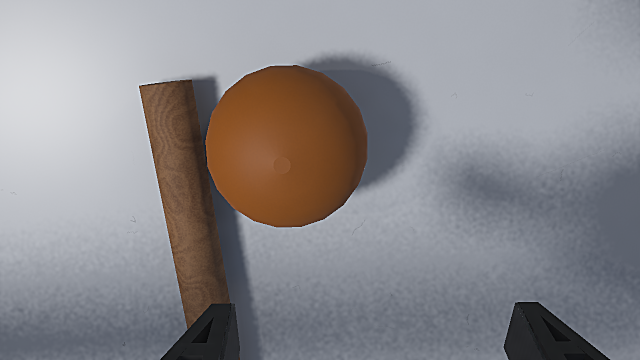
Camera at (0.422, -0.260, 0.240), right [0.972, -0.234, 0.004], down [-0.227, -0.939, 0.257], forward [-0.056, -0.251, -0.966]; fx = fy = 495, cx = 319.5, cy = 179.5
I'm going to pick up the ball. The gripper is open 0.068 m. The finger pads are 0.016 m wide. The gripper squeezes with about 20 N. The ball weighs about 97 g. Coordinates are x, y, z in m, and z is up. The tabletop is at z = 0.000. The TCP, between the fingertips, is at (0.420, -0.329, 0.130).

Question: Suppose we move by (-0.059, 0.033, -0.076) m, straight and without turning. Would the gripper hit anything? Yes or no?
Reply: Yes

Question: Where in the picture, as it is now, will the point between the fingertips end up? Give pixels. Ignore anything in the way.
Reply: (186, 179)

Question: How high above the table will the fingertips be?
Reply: 0.054 m

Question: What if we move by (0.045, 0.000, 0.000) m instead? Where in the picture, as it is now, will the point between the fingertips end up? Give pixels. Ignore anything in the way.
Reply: (553, 287)

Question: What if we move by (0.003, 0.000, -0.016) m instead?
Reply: (376, 292)

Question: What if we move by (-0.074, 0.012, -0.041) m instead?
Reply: (135, 274)

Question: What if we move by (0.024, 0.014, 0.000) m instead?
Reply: (457, 256)

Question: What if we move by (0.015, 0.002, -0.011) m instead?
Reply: (422, 284)

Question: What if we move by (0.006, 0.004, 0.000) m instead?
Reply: (395, 307)

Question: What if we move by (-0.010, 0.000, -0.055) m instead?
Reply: (330, 248)
